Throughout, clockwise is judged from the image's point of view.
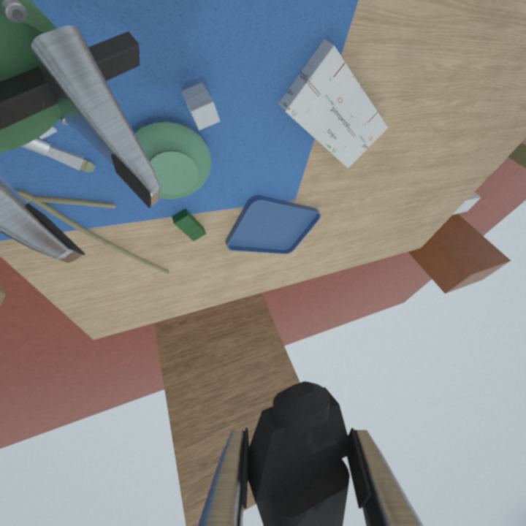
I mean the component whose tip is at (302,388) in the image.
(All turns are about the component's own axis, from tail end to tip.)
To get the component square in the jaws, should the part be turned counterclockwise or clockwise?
clockwise
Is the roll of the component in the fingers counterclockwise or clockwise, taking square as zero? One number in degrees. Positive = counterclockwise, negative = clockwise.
23
